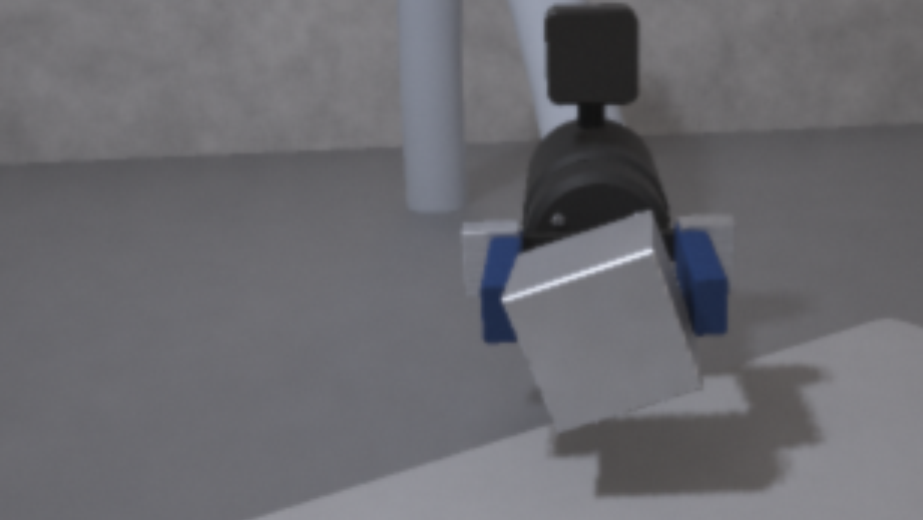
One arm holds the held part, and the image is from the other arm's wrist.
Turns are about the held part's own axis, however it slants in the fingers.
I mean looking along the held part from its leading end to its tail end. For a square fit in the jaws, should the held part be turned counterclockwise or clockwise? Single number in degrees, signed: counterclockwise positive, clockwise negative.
-19

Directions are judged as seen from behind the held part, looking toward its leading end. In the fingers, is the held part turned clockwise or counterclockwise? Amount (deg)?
19 degrees clockwise

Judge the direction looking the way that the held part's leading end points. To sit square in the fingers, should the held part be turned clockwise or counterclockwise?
counterclockwise

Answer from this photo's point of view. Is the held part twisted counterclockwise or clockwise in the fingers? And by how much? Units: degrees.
19 degrees counterclockwise

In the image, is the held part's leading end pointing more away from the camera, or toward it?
toward
